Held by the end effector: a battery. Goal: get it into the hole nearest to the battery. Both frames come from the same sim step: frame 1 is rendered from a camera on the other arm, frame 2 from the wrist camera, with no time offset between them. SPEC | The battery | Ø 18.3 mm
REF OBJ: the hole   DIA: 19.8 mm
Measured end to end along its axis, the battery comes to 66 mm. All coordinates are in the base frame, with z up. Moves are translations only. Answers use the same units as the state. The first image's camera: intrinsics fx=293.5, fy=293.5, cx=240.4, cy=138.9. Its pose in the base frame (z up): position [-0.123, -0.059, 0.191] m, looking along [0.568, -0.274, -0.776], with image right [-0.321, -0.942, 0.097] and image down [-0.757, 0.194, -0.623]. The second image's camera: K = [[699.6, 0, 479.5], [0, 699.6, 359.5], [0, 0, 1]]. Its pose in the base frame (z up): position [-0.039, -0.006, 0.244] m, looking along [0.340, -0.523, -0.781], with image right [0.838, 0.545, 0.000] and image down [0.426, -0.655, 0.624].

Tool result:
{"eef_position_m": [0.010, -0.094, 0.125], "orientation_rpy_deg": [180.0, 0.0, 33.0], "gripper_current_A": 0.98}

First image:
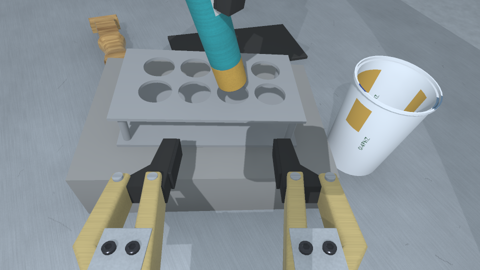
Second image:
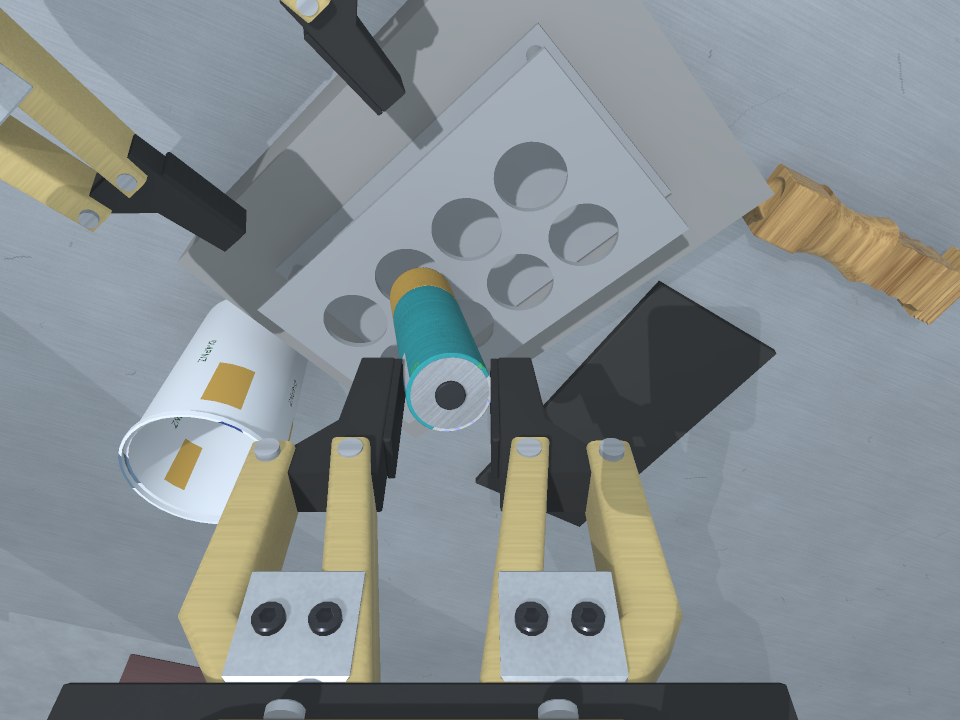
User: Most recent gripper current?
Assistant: 0.98 A

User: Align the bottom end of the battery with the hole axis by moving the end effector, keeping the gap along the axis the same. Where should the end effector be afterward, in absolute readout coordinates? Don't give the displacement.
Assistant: [0.005, -0.093, 0.125]
